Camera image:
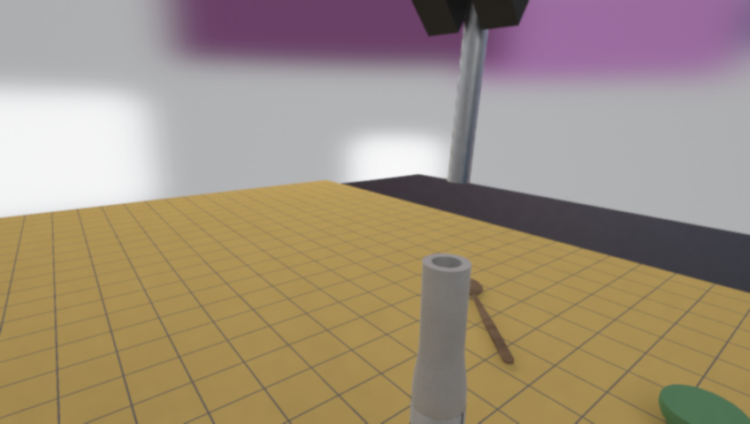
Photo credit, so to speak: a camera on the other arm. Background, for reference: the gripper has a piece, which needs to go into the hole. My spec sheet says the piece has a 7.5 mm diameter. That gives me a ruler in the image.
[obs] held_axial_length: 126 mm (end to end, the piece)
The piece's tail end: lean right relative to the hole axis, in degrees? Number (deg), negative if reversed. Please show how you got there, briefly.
Bottom at [458, 181]
30 mm back along its center line: [469, 87]
If it were straight, that would be at [464, 87]
The difference has a component of 4.6 px right
At about 3.25 px/mm, that's 4.6 / 3.25 = 1.4 mm
Its tail end leans asin(1.4 / 30) = 3° that way, so its bottom points left
Answer: 3
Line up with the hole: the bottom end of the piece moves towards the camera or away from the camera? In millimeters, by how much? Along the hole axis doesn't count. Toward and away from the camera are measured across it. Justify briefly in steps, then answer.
Bottom at [458, 181], hole at [446, 261]
Gap along the axis ≈ 27.3 mm
Pushed straight in, it lands at [453, 258]
Its miss has a component of 4.1 px away from the camera
Scale that way ≈ 1.04 px/mm
Offset = 4.1 / 1.04 = 3.9 mm
Answer: 3.9 mm towards
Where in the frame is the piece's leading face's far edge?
[458, 180]
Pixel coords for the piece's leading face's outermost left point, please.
[447, 180]
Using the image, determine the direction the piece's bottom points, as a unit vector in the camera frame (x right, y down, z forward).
[-0.06, 0.97, 0.23]
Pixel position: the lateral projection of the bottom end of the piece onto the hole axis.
[451, 183]
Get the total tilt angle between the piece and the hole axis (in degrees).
3
